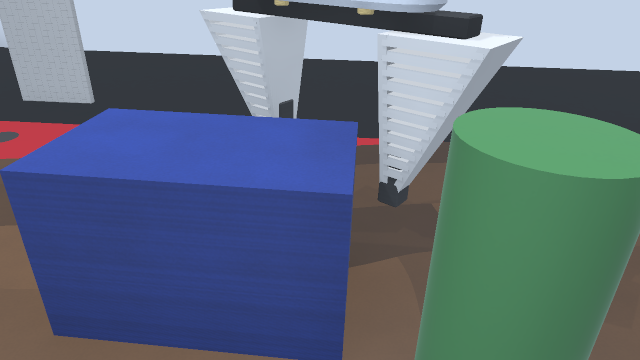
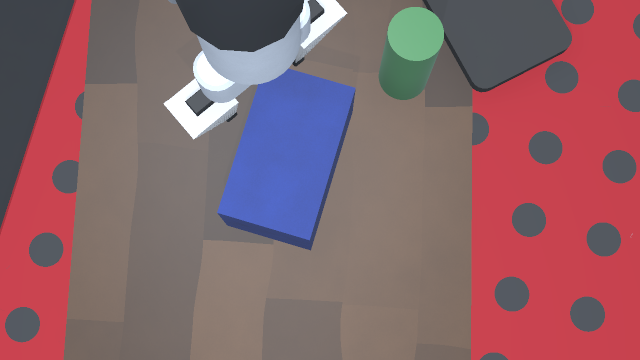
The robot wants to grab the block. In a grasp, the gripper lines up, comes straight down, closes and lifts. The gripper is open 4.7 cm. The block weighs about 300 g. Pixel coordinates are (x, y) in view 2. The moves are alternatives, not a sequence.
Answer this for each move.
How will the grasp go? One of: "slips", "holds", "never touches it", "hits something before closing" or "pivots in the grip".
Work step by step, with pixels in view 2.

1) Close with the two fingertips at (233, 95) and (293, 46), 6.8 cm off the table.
Way in: clear.
Between the pads: nothing. They close 0.7 cm short of it.
Answer: never touches it

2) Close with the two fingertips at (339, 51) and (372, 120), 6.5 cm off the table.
Way in: clear.
Between the pads: nothing. They close 0.4 cm short of it.
Answer: never touches it
